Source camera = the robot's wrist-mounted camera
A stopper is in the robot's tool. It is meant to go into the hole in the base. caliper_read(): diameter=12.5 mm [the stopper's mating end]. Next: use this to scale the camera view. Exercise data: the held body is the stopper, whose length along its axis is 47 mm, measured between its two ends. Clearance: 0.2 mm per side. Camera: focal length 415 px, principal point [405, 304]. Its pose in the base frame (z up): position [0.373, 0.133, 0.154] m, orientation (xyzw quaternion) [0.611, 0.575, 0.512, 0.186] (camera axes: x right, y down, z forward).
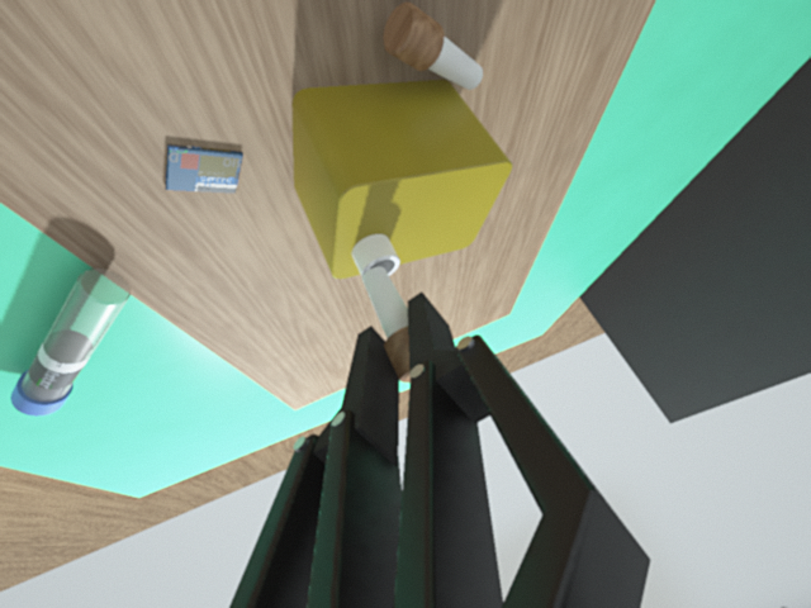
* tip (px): [373, 274]
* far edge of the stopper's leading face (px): [376, 279]
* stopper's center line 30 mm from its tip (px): [403, 335]
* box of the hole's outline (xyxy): [366, 259, 395, 278]
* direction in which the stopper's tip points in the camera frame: [-0.42, -0.82, 0.39]
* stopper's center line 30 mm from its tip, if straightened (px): [402, 335]
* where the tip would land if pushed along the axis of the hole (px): [373, 274]
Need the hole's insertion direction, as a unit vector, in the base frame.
[0.00, 0.00, -1.00]
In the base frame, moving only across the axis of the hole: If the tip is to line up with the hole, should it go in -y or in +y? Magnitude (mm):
+y, 3.4 mm
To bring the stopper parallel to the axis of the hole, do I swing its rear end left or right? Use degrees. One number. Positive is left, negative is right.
0
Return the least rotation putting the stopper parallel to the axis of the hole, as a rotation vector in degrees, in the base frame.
[1, -1, 0]
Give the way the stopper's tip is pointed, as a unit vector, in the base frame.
[-0.02, -0.01, -1.00]
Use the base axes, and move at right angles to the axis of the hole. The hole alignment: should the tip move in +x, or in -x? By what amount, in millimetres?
-x, 2.0 mm
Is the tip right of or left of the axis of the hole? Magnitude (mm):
left, 3.9 mm
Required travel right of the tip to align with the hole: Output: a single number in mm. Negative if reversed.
3.9
